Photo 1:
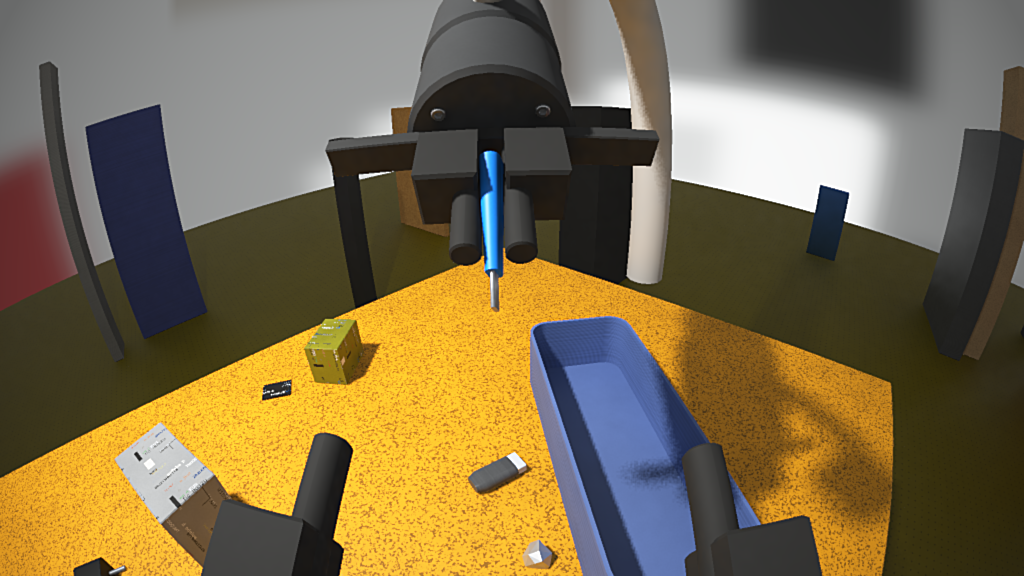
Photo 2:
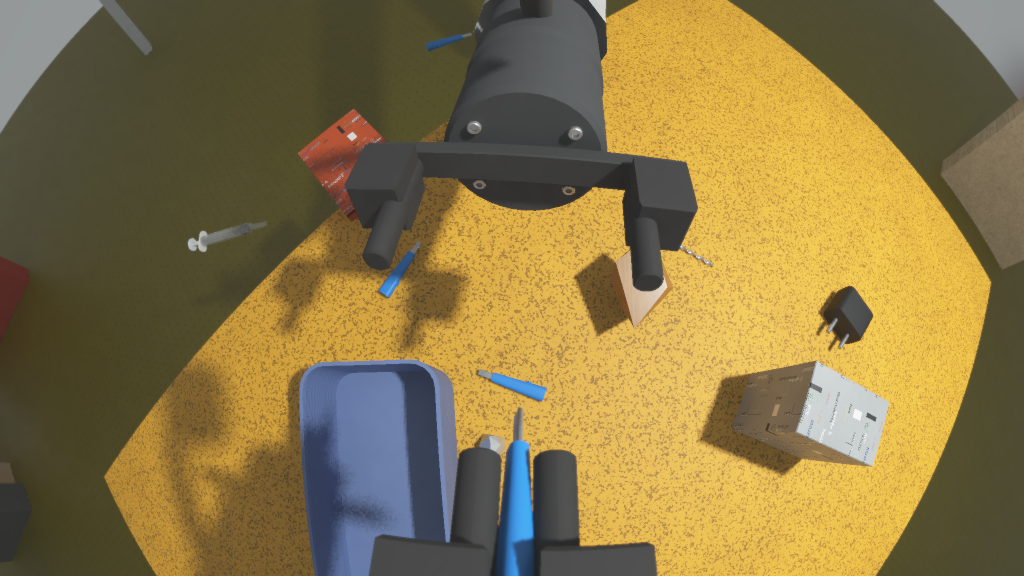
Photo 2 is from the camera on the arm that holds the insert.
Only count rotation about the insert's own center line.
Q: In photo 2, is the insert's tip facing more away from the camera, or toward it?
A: away
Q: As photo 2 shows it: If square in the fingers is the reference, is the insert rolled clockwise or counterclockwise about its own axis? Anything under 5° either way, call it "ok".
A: clockwise
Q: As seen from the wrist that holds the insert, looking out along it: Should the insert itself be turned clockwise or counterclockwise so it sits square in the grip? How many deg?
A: counterclockwise, 16.0°
